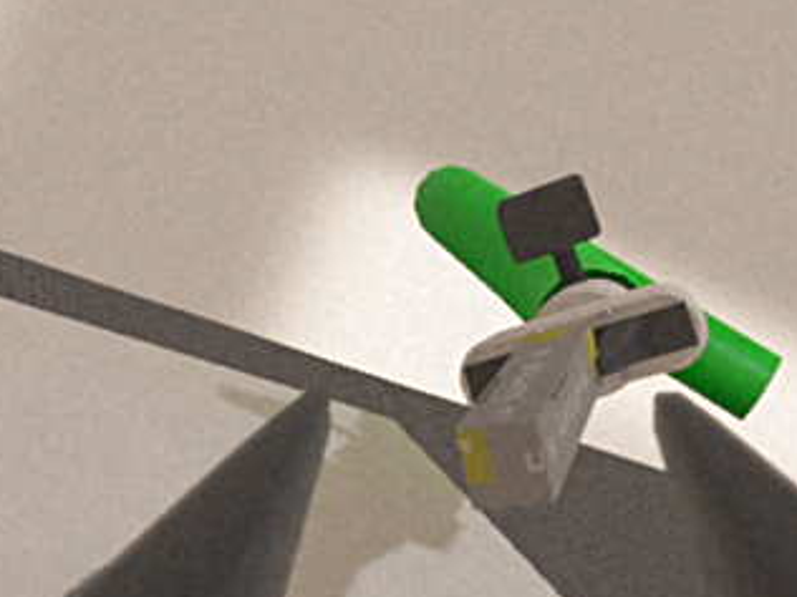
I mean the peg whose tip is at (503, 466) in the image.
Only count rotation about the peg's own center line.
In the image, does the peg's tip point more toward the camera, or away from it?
Toward

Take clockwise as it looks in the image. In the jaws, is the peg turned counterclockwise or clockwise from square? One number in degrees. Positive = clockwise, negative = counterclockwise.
7

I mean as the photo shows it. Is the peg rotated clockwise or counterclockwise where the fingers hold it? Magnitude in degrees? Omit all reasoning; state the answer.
7° clockwise

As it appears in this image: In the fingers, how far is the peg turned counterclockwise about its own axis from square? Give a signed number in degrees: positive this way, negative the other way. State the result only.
-7
